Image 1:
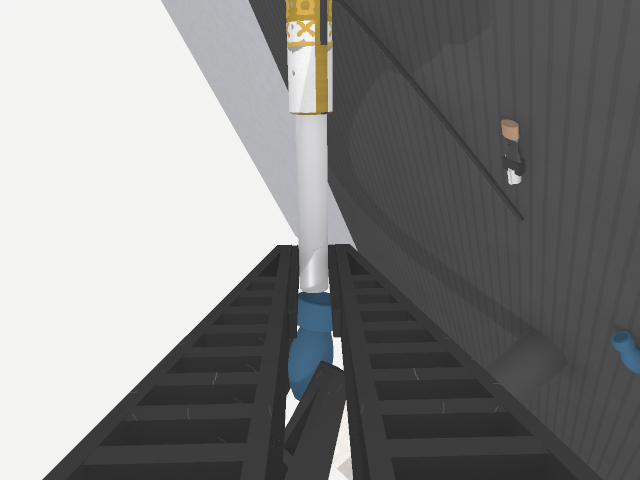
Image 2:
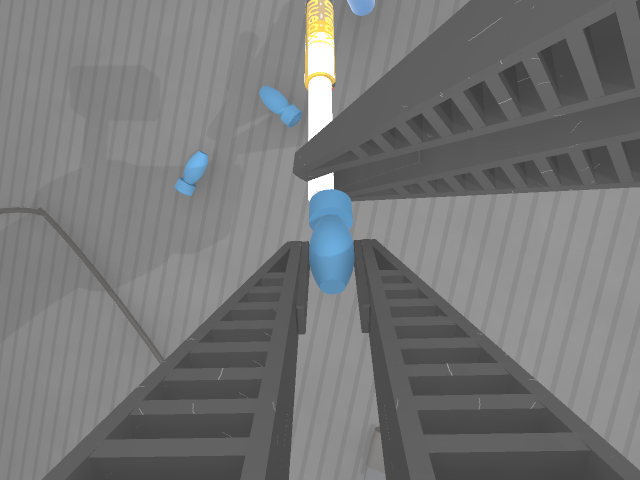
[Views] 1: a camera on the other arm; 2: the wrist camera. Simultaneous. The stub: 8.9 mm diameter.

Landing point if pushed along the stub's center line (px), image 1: (320, 290)
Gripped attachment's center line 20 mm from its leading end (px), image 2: (331, 250)
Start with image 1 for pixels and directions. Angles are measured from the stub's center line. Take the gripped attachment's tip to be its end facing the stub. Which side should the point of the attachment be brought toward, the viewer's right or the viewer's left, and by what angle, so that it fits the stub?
The viewer's left, 9.0°
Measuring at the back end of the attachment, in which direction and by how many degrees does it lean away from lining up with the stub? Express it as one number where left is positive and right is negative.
+9.0°
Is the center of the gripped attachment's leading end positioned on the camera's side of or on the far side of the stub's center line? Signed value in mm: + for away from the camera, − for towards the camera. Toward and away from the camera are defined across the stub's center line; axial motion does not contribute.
-3
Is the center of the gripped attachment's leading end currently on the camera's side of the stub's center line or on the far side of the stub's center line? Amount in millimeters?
3 mm to the camera's side
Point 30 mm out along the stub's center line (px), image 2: (321, 280)
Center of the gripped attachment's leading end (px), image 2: (330, 203)
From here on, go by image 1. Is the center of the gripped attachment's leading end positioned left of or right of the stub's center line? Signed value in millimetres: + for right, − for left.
+2
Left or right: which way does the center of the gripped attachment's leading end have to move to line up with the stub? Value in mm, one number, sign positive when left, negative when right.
+2
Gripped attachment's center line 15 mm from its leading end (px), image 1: (313, 343)
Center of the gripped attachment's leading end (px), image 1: (320, 297)
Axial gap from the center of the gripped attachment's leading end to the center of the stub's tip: 2 mm
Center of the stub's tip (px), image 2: (321, 198)
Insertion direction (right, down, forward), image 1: [-0.01, -0.95, -0.31]
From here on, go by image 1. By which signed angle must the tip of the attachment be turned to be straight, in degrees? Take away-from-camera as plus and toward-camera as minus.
-6.9°
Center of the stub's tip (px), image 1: (314, 287)
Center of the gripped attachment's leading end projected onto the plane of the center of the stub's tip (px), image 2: (330, 197)
